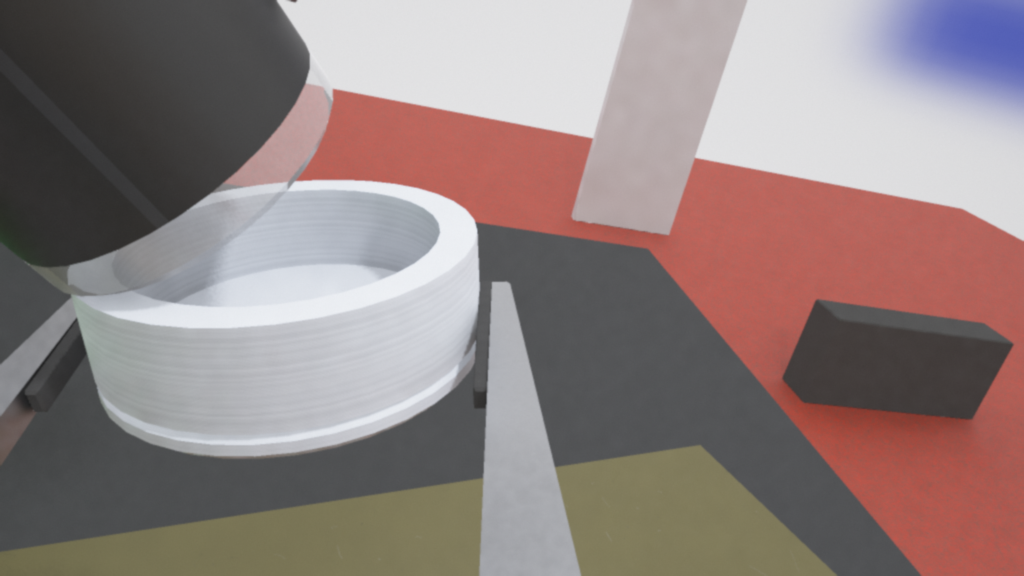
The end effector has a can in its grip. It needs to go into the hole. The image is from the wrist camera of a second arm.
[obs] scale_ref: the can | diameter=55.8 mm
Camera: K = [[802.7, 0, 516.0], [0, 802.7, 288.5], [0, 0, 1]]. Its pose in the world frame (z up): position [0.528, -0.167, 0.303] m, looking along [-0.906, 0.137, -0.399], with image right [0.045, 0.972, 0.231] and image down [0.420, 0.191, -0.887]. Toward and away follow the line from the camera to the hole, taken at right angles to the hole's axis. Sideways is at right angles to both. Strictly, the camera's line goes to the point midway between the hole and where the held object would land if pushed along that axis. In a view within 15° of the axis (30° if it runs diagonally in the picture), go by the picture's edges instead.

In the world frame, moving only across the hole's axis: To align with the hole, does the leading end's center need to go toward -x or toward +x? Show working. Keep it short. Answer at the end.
Move to the right ≈ 12.6 mm, along [-0.30, 0.92, 0.24]
Move further from the camera ≈ 0.0 mm, along [-0.95, -0.29, -0.08]
x: 12.6 × -0.3 + 0.0 × -0.95 = -3.8 mm
=> -x
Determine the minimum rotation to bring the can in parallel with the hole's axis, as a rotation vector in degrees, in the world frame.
[-23, -19, -5]
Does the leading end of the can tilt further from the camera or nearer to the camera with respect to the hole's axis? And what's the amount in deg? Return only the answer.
further, 12°
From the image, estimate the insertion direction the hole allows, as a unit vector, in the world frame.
[0.00, 0.25, -0.97]
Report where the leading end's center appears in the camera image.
[195, 176]
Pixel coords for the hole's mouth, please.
[283, 238]
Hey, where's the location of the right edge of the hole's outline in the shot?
[434, 217]
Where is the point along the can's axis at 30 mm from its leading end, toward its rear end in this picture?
[60, 24]
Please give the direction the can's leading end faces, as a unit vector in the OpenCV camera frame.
[0.39, 0.64, 0.67]
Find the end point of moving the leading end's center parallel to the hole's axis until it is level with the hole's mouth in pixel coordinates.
[209, 248]
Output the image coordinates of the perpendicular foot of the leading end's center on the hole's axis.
[272, 167]
